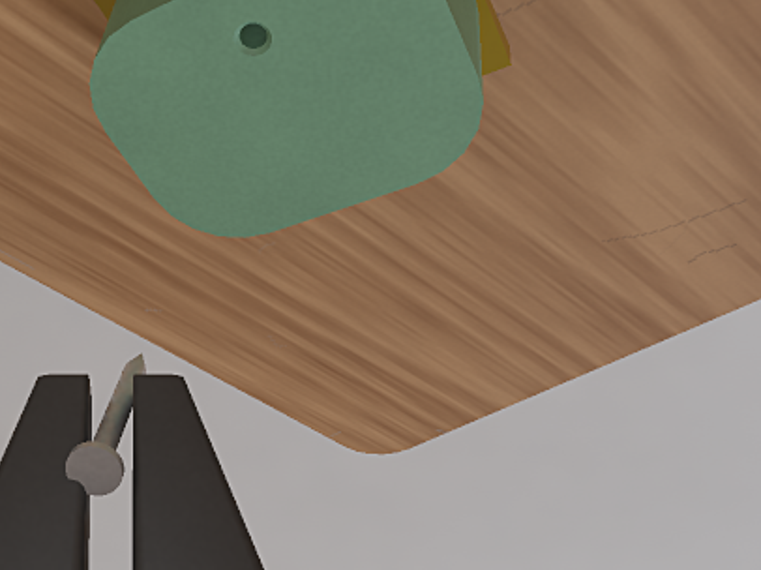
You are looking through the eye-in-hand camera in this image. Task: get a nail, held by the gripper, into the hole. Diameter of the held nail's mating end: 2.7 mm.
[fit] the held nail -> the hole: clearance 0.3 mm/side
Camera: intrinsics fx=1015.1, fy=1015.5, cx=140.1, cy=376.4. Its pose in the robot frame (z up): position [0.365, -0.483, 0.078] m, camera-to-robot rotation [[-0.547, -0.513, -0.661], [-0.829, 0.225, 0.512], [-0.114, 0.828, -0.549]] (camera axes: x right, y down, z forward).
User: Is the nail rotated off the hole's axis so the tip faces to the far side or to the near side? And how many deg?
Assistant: Far side, 21°

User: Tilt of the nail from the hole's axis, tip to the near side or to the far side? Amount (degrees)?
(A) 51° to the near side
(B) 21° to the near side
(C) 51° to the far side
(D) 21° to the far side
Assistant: D

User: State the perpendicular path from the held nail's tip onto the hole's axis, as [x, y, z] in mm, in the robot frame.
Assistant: [18.0, -21.5, -2.2]

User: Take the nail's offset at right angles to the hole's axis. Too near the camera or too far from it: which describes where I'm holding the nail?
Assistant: Too far from it.

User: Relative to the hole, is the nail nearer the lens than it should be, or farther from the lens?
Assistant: Farther

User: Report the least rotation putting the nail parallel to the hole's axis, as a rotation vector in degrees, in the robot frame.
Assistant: [-11, -19, 1]

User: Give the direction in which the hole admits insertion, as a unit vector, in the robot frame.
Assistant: [-0.12, 0.00, -0.99]

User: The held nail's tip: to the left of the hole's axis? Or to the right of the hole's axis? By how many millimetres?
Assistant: Left, 4.9 mm

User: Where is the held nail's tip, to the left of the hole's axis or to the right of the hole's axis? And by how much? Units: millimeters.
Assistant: Left, 4.9 mm

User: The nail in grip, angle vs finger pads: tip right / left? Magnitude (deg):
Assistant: Right, 11°
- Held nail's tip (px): [141, 355]
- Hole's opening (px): [252, 38]
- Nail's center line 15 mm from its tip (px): [116, 415]
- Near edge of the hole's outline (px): [255, 26]
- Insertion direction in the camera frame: [0.18, -0.76, 0.62]
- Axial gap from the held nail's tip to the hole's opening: 29.5 mm
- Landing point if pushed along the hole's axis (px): [178, 200]
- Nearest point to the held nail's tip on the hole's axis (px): [221, 196]
